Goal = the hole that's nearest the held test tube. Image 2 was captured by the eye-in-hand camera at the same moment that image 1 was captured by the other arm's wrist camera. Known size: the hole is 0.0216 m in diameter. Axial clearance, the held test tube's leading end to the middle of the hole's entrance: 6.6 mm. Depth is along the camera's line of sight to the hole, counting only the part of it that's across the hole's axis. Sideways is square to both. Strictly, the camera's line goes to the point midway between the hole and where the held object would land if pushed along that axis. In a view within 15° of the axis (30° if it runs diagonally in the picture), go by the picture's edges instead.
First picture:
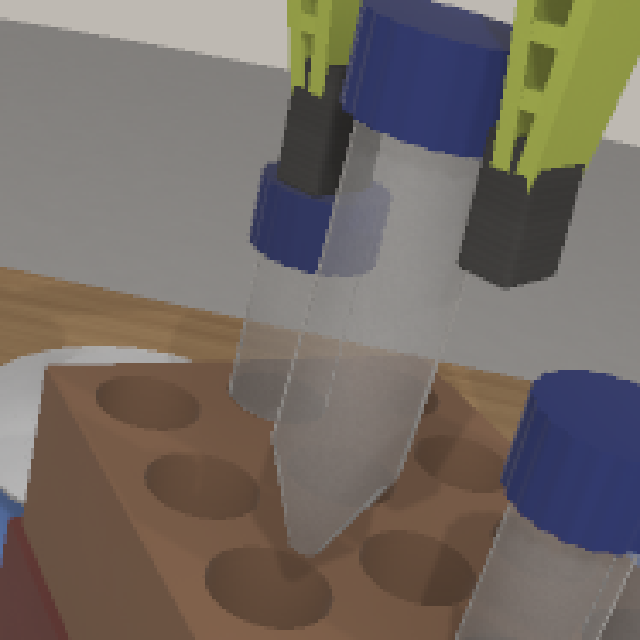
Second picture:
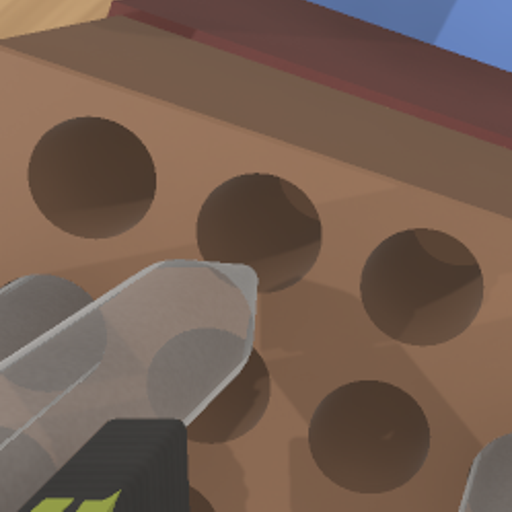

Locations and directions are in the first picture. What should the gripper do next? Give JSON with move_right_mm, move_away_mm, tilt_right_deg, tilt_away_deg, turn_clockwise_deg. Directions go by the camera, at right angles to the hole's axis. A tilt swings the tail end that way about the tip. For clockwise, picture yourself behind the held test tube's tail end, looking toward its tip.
{"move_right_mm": -3.6, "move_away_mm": -4.4, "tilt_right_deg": -2, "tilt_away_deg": 2, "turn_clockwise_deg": 0}
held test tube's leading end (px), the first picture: (304, 545)
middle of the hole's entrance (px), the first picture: (269, 586)
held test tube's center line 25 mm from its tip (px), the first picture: (348, 416)
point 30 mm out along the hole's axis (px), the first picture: (314, 429)
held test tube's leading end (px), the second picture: (242, 279)
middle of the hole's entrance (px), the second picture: (259, 233)
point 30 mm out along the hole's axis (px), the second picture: (176, 305)
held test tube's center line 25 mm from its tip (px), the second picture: (161, 346)
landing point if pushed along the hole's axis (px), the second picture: (257, 265)
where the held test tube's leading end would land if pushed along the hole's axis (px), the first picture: (294, 577)
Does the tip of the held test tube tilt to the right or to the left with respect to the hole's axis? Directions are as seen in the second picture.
right
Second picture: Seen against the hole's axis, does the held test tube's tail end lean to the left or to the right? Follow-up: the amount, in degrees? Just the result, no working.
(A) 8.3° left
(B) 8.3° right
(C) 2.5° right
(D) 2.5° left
D
